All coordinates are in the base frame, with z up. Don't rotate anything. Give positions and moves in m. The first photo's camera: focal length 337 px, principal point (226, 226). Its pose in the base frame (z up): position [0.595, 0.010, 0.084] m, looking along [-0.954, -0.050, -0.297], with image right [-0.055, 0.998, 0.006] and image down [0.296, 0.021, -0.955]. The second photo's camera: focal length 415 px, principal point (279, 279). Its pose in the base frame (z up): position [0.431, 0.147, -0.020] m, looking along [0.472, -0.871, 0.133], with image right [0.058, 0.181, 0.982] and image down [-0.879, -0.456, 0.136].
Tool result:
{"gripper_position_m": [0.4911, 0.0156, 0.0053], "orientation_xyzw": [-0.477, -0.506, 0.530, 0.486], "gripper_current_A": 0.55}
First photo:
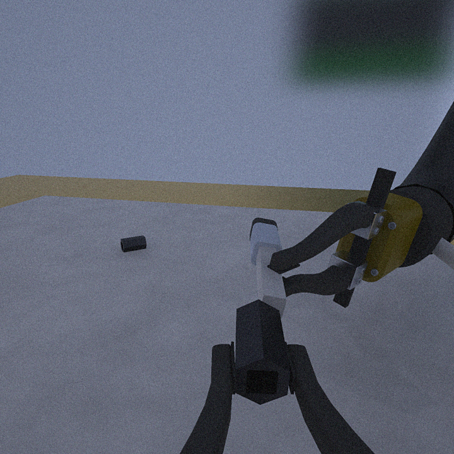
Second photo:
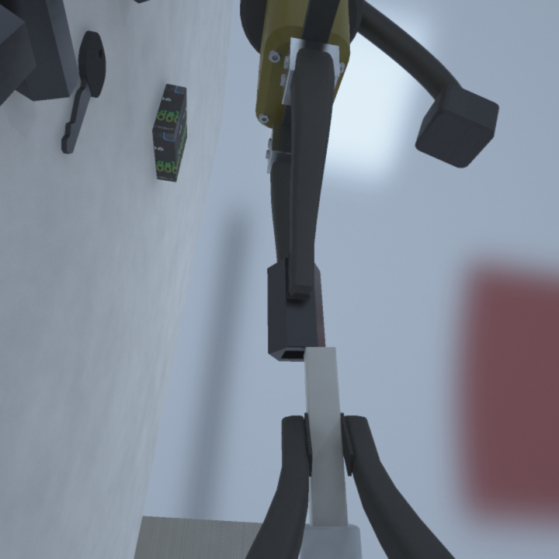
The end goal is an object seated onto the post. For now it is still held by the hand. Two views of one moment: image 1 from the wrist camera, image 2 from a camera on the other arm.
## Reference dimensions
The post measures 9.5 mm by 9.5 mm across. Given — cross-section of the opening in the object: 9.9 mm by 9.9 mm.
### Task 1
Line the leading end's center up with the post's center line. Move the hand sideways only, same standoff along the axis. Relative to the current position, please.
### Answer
[0.0004, 0.0061, 0.0059]
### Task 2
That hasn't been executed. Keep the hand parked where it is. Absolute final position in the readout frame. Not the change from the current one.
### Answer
[0.4911, 0.0156, 0.0053]
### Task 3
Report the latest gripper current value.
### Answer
0.55 A
